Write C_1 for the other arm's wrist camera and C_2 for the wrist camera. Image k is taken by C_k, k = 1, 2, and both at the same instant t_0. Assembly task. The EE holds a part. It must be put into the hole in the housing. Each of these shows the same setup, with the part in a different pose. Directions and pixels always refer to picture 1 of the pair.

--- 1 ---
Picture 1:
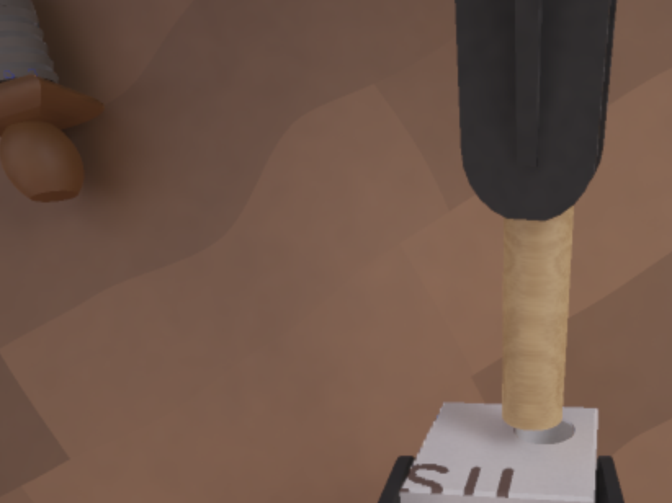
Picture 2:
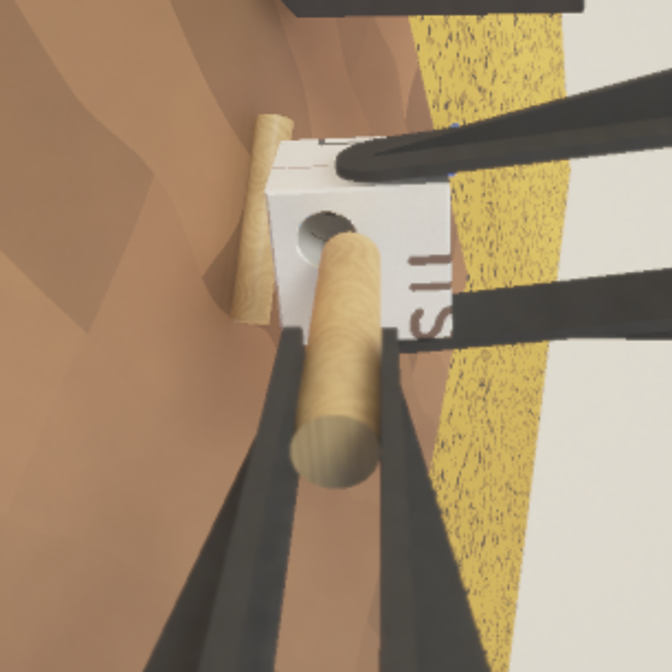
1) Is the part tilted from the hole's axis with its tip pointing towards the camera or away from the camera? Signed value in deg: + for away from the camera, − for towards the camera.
0
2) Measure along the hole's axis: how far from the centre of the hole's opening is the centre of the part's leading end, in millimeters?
5.3 mm

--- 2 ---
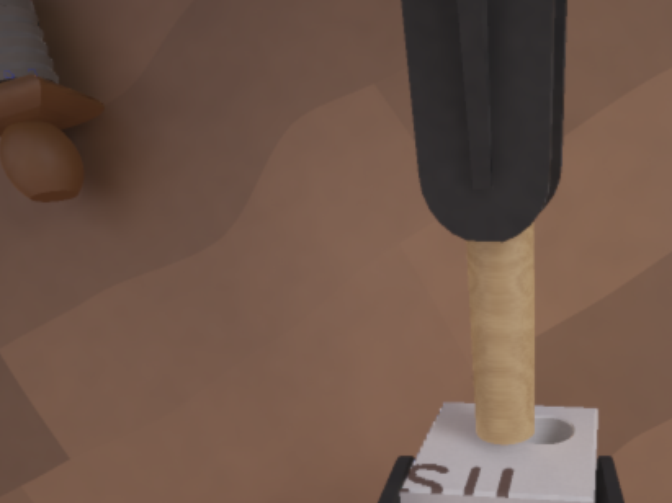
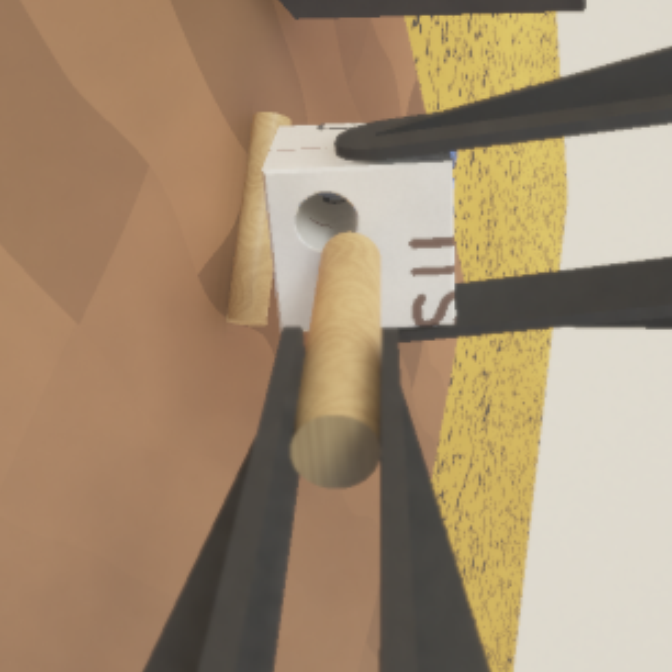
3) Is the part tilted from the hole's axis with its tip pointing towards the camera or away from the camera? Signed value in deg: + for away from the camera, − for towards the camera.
0
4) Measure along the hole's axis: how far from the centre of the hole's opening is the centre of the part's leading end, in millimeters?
1.7 mm

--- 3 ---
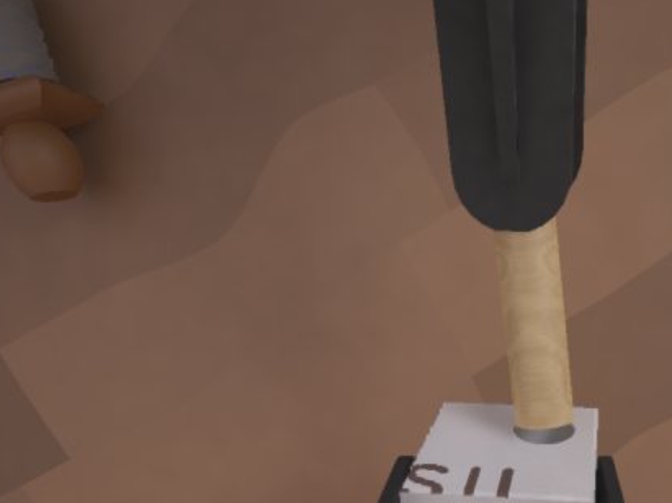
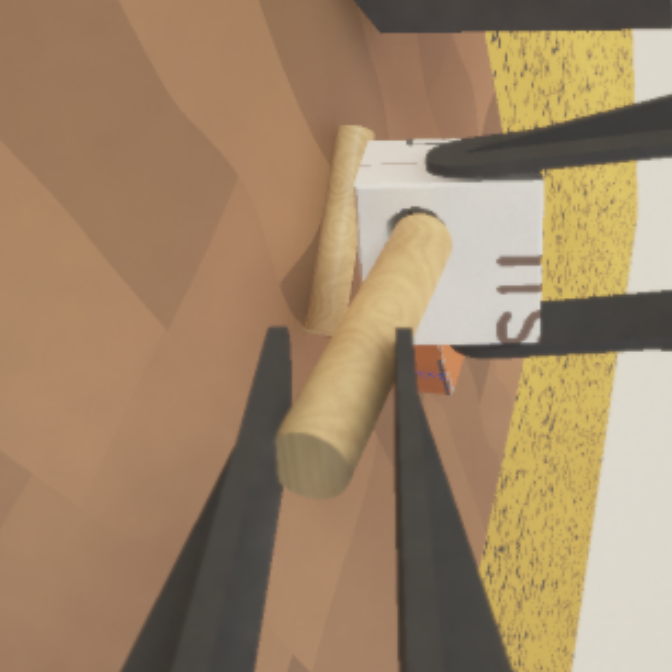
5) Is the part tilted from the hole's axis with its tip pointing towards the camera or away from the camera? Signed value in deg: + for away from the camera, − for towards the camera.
-13
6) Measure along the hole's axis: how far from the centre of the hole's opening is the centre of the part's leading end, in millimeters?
2.7 mm
